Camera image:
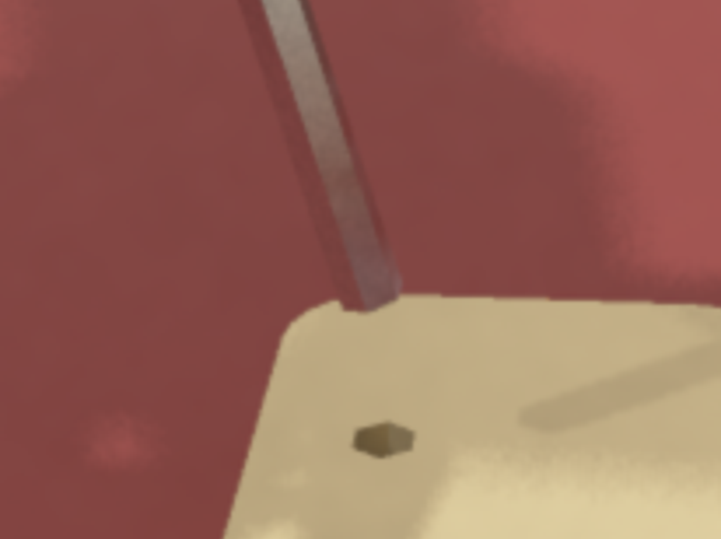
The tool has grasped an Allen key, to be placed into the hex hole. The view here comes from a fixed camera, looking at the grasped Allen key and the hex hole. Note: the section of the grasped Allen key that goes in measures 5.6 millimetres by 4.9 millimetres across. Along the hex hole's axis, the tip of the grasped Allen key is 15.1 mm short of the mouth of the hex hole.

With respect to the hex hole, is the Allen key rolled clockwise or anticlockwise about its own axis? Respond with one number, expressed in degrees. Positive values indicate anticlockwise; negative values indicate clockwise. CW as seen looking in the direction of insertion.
-2

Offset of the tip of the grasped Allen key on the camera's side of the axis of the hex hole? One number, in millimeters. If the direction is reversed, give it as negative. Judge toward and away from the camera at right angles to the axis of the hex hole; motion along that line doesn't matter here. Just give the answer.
2.6

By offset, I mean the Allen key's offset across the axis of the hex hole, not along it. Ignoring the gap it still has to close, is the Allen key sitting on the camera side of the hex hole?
Yes

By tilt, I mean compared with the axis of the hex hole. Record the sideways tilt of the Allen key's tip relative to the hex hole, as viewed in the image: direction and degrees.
Right, 15°

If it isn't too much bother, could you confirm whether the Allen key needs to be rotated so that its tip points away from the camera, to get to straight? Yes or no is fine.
Yes

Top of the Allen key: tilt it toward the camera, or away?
Toward

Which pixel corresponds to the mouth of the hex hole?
(383, 439)

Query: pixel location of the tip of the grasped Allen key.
(373, 300)

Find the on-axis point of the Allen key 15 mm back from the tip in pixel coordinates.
(321, 142)

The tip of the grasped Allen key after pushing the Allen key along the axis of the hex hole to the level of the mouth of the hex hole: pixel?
(378, 456)
